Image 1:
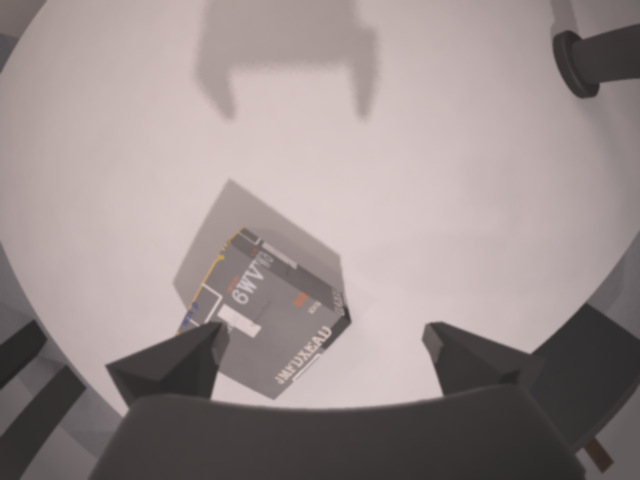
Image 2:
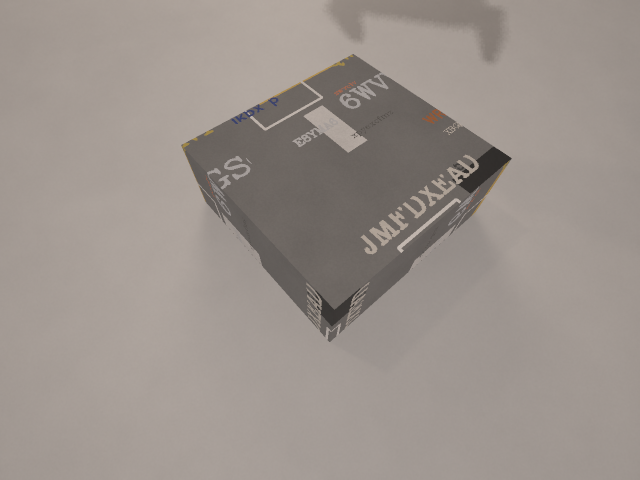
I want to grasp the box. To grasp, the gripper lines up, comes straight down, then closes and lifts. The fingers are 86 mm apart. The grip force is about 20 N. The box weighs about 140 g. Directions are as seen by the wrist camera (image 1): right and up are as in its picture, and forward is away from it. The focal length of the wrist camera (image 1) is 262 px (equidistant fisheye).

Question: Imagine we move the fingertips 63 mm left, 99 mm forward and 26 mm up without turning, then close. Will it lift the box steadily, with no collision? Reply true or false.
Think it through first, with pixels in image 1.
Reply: Open fingertips: (197, 256) and (298, 259)
Their height above the table: 14 mm
Way in: a finger hits the box at (298, 290).
Answer: false

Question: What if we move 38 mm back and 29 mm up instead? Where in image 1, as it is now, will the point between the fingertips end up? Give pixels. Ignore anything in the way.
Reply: (332, 283)

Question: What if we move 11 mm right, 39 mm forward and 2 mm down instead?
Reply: (344, 314)
